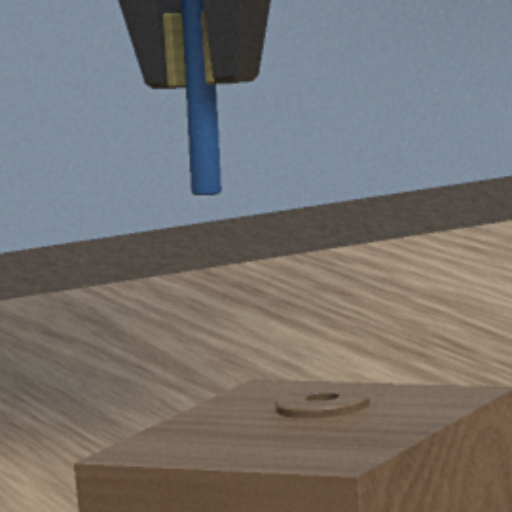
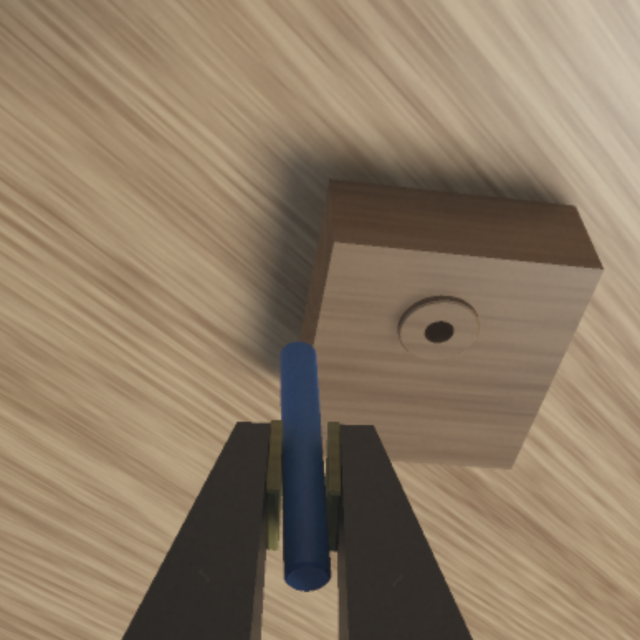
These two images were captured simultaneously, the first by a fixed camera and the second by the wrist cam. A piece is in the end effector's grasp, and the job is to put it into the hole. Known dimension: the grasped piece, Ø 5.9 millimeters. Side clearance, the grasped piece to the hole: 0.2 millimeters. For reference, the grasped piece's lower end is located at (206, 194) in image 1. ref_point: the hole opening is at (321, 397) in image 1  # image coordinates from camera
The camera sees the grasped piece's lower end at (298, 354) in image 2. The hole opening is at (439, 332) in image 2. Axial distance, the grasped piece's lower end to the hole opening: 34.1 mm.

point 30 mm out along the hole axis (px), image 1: (308, 237)
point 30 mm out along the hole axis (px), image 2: (461, 440)
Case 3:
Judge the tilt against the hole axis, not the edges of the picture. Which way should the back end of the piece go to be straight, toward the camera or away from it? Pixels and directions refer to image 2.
Away from the camera, by 4°.
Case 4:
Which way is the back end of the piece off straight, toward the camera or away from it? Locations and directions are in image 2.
Toward the camera, by 4°.
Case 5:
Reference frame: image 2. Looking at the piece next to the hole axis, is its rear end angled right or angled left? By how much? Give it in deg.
right, 1°
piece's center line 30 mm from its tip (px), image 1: (198, 38)
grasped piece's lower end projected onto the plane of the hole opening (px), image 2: (295, 230)
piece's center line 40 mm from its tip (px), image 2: (306, 558)
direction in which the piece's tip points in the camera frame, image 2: [-0.04, -0.60, 0.80]
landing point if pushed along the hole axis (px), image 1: (222, 365)
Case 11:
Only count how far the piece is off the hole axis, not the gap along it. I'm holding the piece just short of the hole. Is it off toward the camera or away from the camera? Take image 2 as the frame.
It's off toward the camera.
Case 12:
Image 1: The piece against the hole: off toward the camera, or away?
away
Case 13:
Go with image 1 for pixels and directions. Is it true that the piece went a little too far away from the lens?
Yes
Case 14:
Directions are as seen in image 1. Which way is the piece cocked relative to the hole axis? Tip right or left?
left
